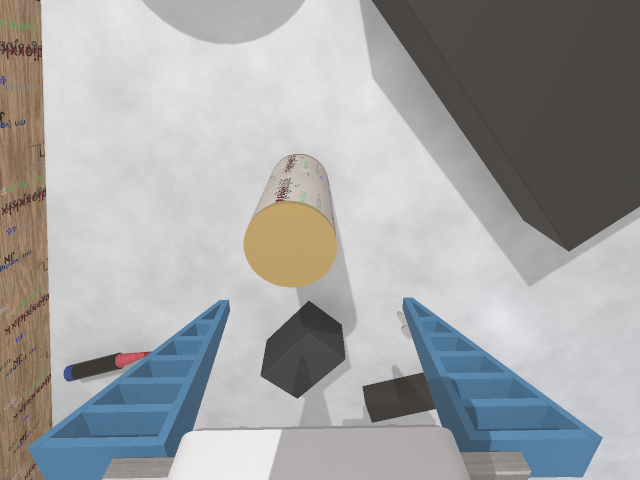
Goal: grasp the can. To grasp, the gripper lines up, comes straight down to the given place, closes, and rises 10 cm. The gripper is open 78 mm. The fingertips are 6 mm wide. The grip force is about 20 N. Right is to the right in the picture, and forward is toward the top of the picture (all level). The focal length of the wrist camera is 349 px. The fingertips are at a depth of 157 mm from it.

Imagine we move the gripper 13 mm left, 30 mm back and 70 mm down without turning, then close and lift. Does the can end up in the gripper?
No.
